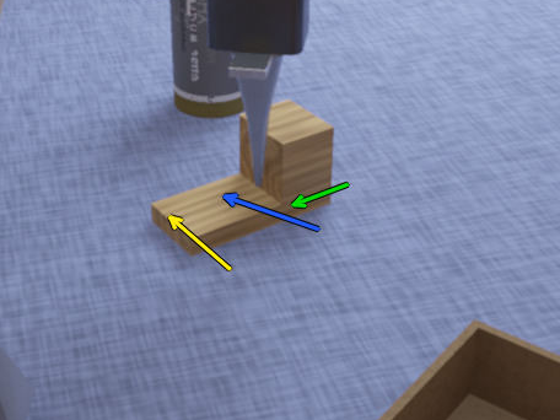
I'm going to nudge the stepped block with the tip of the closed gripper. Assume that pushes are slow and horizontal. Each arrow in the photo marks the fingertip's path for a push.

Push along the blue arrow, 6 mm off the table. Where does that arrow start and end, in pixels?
From (317, 229) to (225, 196)

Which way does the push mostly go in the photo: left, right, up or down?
left

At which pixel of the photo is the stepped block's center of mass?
(266, 174)

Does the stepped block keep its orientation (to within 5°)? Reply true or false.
false
